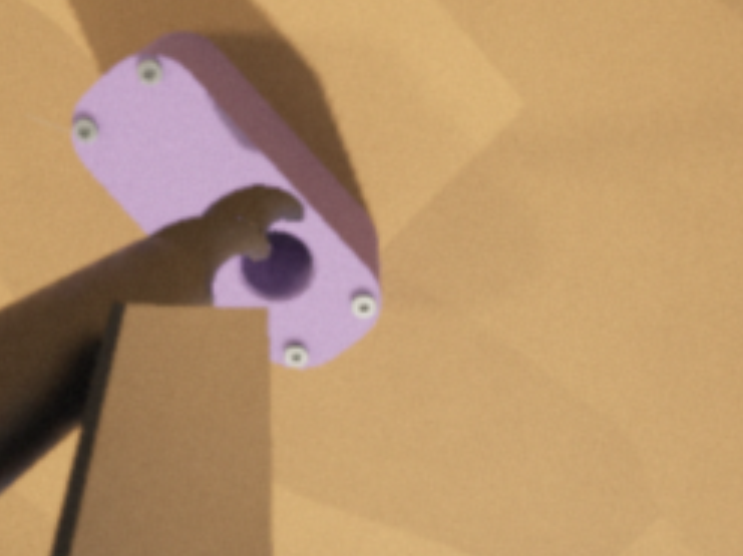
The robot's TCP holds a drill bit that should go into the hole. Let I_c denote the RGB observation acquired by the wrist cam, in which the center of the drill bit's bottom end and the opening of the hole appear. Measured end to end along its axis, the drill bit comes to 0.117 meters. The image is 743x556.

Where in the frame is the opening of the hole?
x=275, y=265

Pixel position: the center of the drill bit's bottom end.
x=276, y=203

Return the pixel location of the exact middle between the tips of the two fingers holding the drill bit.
x=35, y=380

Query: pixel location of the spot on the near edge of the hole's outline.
x=284, y=232

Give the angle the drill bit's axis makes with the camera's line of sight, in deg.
15.0°

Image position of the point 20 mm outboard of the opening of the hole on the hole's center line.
x=264, y=308

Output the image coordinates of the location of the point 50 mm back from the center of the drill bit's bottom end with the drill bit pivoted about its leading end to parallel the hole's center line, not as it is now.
x=240, y=324

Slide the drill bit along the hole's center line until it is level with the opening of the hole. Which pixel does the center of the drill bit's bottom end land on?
x=281, y=189

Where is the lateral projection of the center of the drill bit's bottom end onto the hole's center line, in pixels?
x=271, y=282

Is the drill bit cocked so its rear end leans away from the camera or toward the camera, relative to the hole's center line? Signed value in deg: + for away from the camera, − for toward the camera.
-7.9

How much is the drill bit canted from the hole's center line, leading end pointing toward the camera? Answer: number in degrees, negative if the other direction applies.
-7.9

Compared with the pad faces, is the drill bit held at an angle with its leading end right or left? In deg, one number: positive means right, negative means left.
+13.2

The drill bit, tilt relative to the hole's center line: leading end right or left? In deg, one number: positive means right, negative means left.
+8.9

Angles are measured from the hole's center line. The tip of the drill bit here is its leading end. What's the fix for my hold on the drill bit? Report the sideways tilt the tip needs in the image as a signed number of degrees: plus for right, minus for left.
-8.9°

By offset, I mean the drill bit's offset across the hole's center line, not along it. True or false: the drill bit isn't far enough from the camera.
True

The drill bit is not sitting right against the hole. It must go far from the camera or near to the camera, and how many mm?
Far from the camera, by 16 mm.
